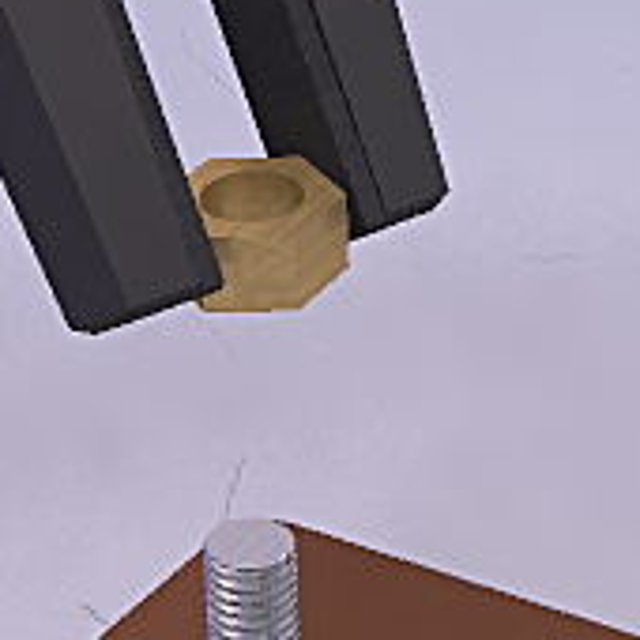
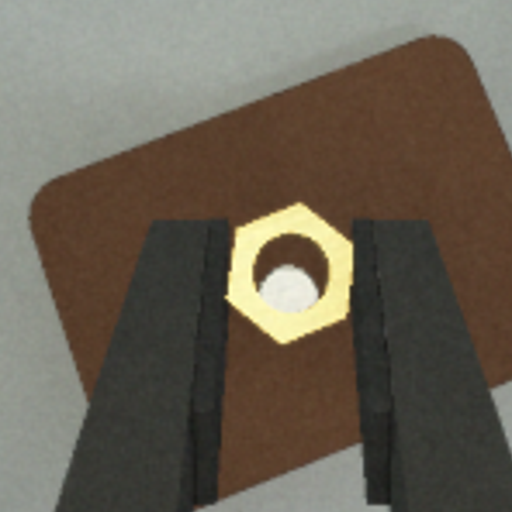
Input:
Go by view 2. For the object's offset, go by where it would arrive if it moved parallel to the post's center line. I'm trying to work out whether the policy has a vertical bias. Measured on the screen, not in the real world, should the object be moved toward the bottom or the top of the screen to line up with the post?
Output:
Bottom
